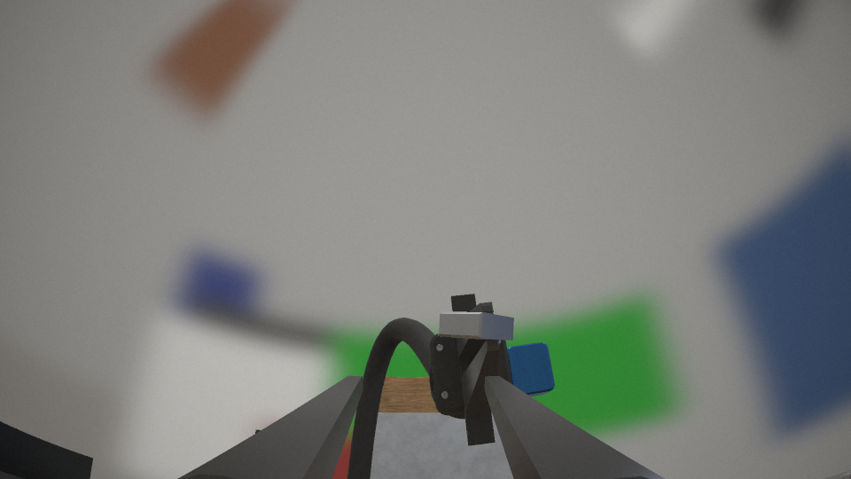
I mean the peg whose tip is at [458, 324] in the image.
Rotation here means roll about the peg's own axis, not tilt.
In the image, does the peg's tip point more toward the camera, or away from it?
Toward

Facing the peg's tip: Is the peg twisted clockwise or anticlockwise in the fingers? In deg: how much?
17 degrees clockwise

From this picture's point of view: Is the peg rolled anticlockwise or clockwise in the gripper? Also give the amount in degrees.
17 degrees clockwise
